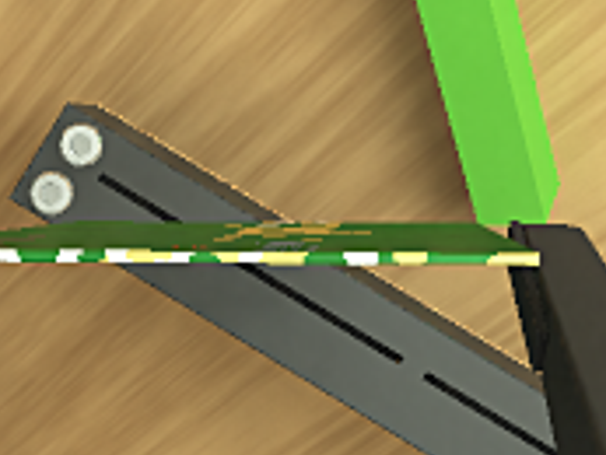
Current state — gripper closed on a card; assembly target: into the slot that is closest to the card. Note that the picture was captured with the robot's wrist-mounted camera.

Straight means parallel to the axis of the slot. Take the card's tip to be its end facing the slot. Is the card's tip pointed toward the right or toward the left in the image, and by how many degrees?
Toward the right, 4°

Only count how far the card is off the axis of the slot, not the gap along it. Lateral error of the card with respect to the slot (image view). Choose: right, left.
Right

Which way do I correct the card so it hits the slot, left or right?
left

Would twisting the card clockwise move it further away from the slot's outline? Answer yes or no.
No

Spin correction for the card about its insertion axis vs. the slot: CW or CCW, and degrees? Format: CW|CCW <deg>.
CW 31

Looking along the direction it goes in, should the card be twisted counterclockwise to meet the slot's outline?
No.

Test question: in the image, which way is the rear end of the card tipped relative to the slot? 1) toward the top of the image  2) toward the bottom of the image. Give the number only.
1

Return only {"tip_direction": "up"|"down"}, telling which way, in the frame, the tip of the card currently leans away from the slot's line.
{"tip_direction": "down"}

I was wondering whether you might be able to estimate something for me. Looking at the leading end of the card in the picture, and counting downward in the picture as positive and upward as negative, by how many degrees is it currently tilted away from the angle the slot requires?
+2°

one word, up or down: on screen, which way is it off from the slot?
up
